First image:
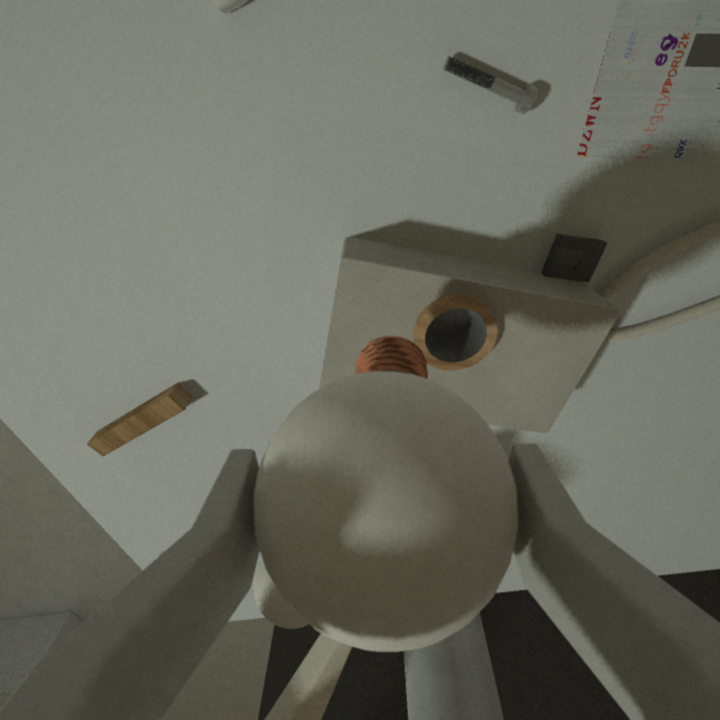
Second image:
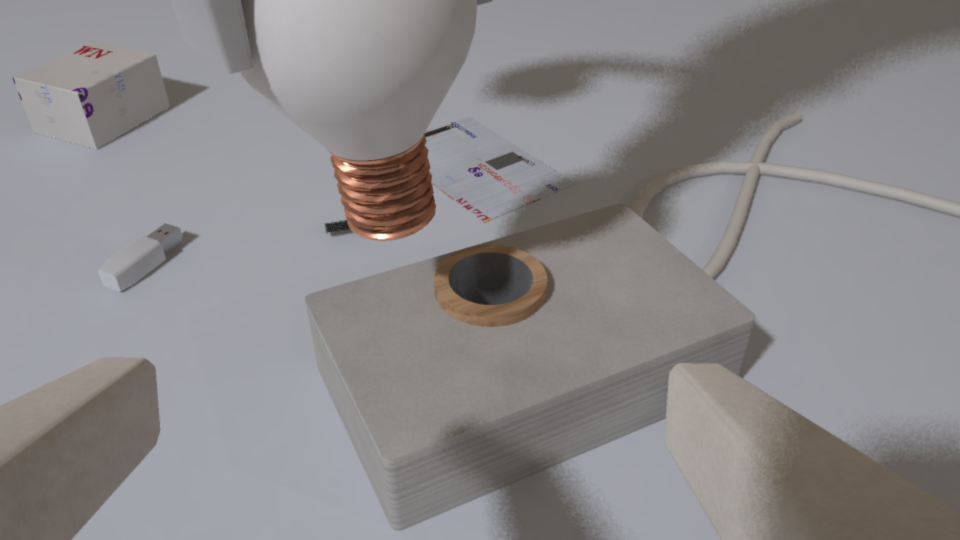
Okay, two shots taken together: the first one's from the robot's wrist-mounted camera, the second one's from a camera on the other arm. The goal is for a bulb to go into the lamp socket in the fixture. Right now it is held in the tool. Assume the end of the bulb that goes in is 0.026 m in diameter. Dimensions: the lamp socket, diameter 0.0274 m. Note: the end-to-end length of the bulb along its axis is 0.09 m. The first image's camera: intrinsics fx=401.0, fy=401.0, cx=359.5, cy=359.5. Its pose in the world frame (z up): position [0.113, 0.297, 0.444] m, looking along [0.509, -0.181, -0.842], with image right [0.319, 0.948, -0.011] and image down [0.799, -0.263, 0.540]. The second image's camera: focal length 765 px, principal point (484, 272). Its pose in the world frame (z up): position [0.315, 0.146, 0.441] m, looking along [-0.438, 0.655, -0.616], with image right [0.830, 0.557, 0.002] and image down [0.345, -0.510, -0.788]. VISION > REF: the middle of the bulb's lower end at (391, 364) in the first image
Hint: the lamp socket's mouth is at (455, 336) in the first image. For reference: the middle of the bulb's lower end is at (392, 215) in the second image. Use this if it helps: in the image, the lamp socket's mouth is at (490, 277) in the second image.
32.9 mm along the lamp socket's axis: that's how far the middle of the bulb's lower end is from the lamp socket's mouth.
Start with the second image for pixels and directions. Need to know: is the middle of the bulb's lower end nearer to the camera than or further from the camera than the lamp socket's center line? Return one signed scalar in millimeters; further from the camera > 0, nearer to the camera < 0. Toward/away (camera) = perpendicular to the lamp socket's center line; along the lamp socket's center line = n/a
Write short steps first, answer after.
The second image: leading end at (392, 215), lamp socket at (490, 277)
The first image: leading end at (391, 364), lamp socket at (455, 336)
Let g be the gap along the axis, d the offset away from the second image's camera, and s the offset to the right in the second image
s ≈ -28.9 mm
In the second image it looks 17.2 mm out along the axis: 0.78 g + 0.62 d + 0.05 s = 17.2
In the first image it looks -24.9 mm across the axis (right is positive): 0.86 d + 0.52 s = -24.9
Solving: g = 33.0 mm, d = -11.5 mm
So: -11.5
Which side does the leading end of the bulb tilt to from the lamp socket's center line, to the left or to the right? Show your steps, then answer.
Leading end at (392, 215)
50 mm back along its center line: (357, 45)
If it were straight, that would be at (377, 42)
The difference has a component of 19.6 px to the left
At about 4.18 px/mm, that's 19.6 / 4.18 = 4.7 mm
Its back end leans asin(4.7 / 50) = 5° that way, so its leading end points to the right
So: right
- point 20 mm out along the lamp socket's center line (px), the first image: (465, 361)
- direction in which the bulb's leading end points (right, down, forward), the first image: [0.10, -0.51, 0.86]
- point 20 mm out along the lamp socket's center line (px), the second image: (491, 226)
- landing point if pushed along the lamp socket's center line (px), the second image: (399, 304)
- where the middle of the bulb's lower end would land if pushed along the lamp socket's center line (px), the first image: (387, 323)
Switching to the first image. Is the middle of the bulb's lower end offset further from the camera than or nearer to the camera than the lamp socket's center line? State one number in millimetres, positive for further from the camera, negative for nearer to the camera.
-15.1
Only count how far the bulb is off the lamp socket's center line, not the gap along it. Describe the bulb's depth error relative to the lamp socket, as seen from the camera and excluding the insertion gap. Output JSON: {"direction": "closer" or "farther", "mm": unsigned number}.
{"direction": "closer", "mm": 15.1}
